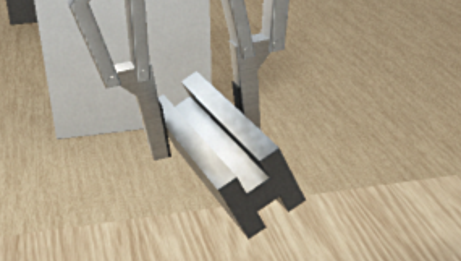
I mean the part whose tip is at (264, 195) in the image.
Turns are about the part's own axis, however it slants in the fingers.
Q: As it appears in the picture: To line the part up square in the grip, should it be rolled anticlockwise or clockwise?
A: Clockwise
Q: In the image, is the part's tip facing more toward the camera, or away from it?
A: Toward
